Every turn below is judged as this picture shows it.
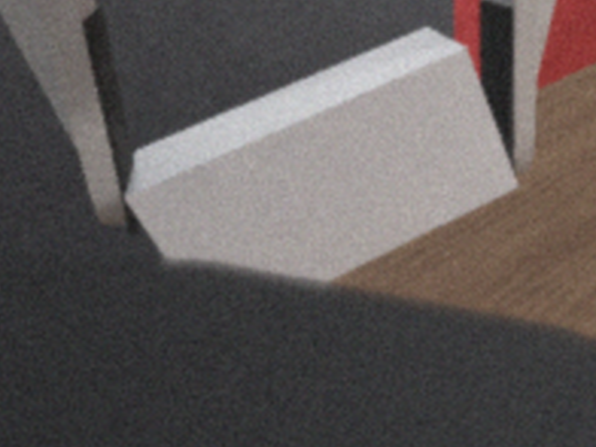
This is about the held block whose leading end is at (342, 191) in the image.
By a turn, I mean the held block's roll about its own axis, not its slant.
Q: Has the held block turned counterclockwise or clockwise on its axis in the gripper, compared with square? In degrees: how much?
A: Counterclockwise, 20°
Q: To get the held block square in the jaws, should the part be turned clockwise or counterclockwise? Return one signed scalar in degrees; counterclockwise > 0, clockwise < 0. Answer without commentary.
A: -20
